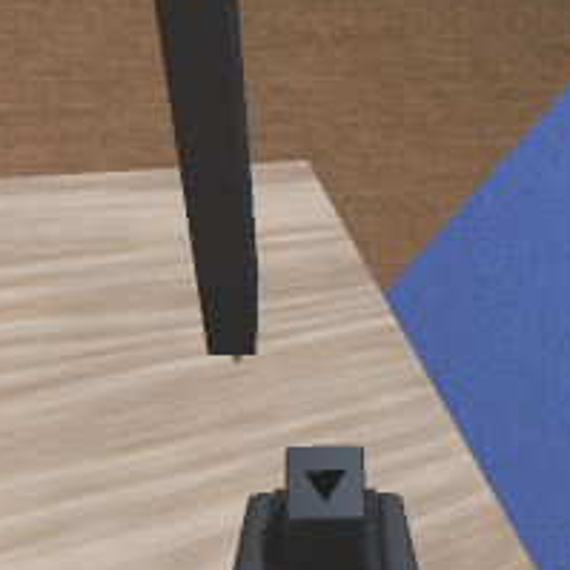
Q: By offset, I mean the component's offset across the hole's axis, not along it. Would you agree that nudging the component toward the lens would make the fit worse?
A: No

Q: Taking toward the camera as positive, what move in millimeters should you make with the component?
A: 1.1 mm

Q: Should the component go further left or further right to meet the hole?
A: right

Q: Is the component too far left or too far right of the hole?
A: left

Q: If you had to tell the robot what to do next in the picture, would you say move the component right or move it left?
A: I'd say move it right.
